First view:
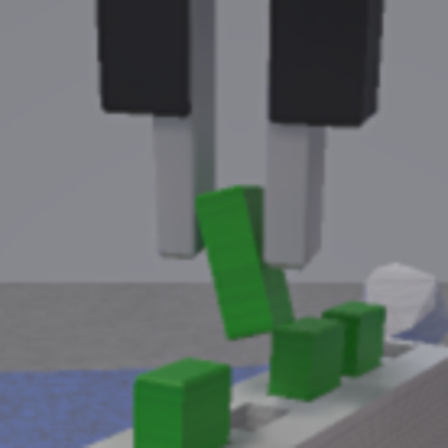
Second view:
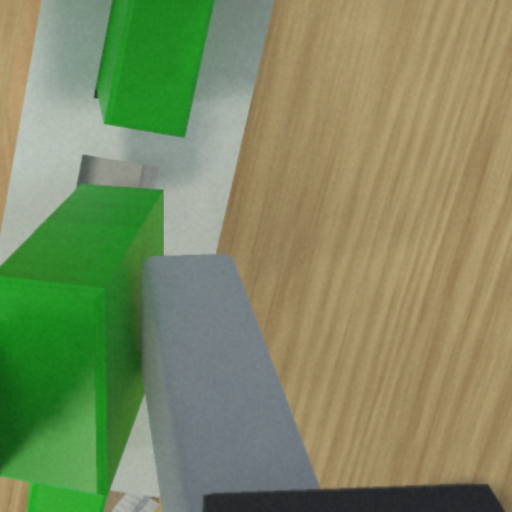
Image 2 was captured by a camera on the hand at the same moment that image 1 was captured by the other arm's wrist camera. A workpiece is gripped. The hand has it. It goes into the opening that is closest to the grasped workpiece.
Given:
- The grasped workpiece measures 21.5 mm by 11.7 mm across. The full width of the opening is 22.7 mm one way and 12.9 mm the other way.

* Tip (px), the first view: (262, 332)
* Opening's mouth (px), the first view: (250, 416)
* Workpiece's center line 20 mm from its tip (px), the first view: (243, 249)
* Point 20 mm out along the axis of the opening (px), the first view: (254, 335)
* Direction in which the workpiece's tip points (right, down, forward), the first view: [0.22, 0.96, 0.18]
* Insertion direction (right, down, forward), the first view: [-0.06, 0.95, 0.32]
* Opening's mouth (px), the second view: (107, 224)
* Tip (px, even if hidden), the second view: (123, 258)
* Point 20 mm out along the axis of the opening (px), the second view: (116, 281)
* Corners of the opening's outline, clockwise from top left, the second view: (82, 154), (158, 167), (132, 291), (58, 280)
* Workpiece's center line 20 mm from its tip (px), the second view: (84, 324)
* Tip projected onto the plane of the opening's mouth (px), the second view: (113, 204)
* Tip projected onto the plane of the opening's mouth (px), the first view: (258, 413)
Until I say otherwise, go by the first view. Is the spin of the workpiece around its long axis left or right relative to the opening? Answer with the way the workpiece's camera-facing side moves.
Right
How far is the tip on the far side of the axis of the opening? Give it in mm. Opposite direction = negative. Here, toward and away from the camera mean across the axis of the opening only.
3.2
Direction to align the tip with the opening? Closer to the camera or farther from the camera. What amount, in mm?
3.2 mm closer
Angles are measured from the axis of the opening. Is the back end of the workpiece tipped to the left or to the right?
left
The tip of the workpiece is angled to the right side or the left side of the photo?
It is angled to the right side.
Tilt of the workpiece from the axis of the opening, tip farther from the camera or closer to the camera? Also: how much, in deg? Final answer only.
8.3° closer
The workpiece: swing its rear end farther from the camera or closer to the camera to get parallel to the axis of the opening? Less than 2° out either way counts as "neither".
Closer
